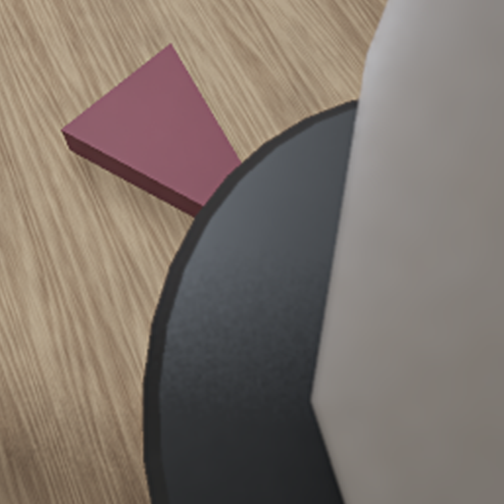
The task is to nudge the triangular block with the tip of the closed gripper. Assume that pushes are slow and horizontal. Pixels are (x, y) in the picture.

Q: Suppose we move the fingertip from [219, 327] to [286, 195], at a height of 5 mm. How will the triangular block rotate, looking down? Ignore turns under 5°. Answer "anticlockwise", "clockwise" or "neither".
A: anticlockwise
